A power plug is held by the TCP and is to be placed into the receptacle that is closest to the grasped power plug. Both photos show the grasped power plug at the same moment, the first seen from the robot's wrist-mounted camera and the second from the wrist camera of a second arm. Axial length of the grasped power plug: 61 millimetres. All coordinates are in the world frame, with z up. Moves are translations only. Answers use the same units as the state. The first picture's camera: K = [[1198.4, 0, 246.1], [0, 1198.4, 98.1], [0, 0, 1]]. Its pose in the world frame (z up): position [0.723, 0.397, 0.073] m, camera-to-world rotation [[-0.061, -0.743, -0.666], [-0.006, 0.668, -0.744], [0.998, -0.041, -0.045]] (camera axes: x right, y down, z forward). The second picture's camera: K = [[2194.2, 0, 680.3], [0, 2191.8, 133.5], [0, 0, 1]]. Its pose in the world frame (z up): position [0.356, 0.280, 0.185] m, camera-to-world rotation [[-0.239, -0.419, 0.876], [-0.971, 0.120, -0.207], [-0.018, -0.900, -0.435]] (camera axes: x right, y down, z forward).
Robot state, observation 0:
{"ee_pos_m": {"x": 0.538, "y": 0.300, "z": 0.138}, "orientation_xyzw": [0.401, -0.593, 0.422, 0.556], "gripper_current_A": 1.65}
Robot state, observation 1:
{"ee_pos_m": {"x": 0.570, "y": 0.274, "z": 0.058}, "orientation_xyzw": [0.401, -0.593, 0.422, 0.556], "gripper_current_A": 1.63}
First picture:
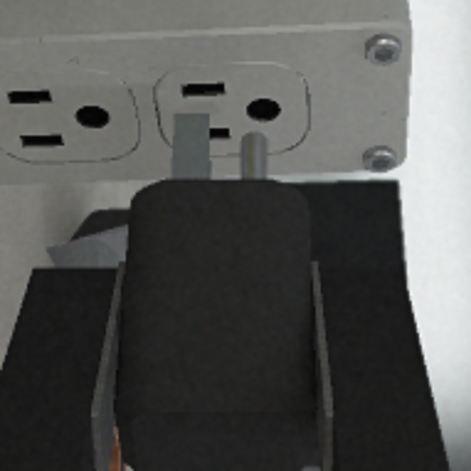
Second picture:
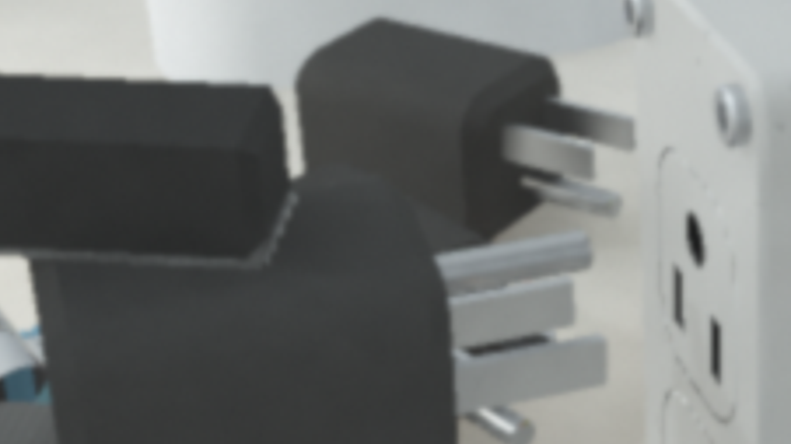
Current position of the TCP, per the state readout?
{"x": 0.570, "y": 0.274, "z": 0.058}
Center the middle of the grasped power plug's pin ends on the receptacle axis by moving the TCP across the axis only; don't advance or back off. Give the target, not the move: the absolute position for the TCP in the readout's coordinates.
{"x": 0.565, "y": 0.273, "z": 0.060}
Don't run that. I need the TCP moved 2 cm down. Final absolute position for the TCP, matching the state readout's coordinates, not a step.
{"x": 0.570, "y": 0.274, "z": 0.038}
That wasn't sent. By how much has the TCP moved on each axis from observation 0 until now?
{"x": 0.032, "y": -0.026, "z": -0.080}
